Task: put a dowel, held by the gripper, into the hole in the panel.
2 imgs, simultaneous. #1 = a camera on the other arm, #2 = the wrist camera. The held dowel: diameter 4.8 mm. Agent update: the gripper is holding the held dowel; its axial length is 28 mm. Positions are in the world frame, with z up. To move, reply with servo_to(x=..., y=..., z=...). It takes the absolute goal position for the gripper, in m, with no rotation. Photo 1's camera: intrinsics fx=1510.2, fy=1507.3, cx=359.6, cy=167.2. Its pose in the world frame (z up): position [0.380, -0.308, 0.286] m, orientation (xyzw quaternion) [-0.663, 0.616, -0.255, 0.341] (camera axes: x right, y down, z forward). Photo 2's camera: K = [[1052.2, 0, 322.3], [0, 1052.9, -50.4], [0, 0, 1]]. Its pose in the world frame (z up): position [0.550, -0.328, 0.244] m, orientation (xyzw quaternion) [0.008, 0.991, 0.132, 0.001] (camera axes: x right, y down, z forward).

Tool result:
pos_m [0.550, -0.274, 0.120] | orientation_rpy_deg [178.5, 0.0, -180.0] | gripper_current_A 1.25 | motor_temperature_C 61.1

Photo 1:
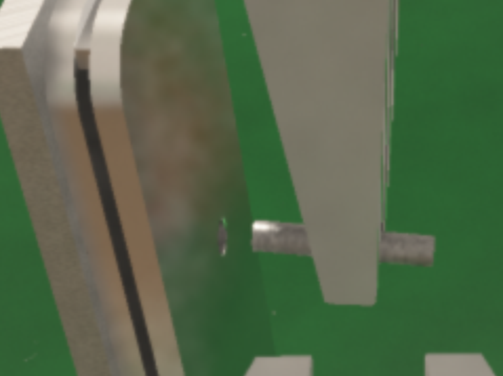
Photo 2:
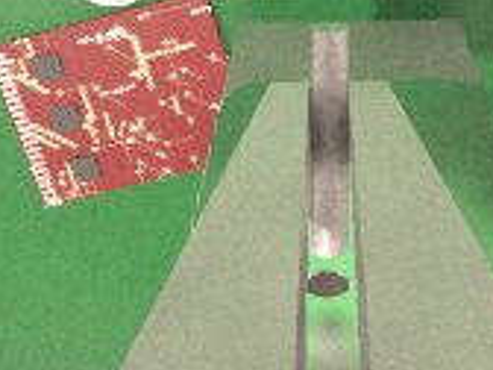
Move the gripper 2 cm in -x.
servo_to(x=0.530, y=-0.274, z=0.120)
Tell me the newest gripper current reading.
1.25 A
